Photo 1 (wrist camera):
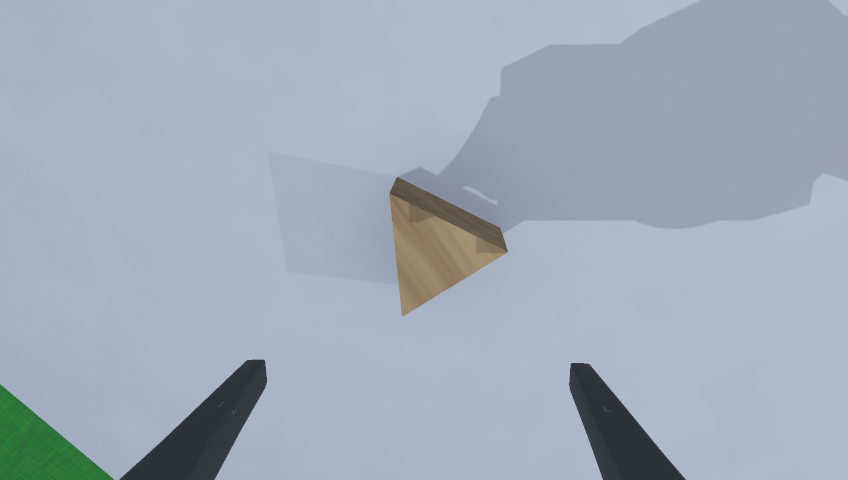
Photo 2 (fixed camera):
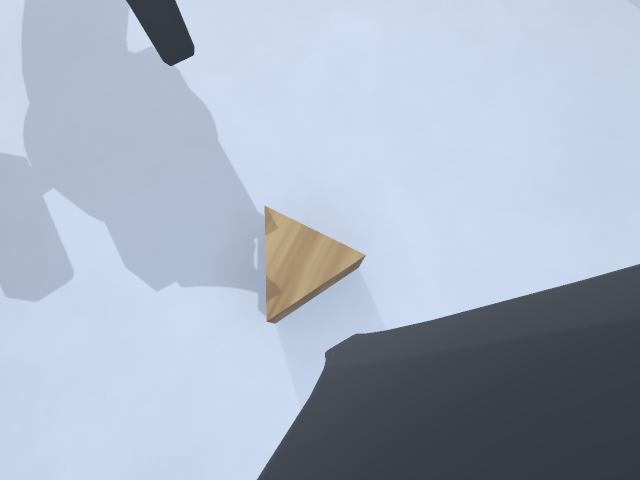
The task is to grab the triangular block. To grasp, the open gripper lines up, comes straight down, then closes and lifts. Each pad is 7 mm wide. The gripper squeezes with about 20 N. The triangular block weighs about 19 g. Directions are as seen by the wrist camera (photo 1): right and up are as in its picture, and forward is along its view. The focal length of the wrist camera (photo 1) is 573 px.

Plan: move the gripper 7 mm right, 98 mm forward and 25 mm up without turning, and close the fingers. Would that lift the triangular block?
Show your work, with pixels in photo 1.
Open fingertips: (353, 246) and (521, 247)
Their height above the table: 23 mm
Way in: clear.
The fingers overlap it by 9 mm from their tips.
Width at the pads: 41 mm
Once gripped, the pads press on it head-on.
Weight: about 19 g
Center of mass: (434, 242), 7 mm horizontally from the middle of where it's gripped
The pads can hold that.
Answer: Yes.

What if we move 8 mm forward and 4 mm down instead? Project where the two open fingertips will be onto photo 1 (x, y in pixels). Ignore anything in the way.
(276, 381) and (560, 384)
